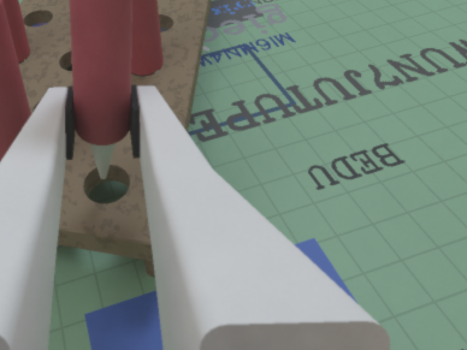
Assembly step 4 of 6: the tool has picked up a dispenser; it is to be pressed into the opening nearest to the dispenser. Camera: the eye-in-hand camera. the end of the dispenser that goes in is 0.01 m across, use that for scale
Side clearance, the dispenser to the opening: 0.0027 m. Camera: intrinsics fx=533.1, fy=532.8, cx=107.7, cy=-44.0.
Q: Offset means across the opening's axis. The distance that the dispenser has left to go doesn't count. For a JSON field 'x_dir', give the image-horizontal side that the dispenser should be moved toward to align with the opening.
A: right
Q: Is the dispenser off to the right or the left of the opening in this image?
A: The left
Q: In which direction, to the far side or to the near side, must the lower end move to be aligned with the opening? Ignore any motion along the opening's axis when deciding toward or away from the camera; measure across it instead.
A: Far side
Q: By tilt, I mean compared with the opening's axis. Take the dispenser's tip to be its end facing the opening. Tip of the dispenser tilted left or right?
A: Left
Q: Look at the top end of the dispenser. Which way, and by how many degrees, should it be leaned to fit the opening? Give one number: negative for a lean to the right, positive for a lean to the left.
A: +6.9°
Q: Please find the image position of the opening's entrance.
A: (106, 183)
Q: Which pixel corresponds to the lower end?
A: (103, 176)
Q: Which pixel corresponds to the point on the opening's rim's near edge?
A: (110, 203)
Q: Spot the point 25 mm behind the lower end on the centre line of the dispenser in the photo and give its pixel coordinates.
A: (102, 115)
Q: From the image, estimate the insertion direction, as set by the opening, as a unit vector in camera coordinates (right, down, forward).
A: [0.13, 0.89, 0.44]
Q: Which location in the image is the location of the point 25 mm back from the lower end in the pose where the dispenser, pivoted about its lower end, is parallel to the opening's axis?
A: (92, 116)
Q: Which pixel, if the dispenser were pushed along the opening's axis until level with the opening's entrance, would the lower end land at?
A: (106, 194)
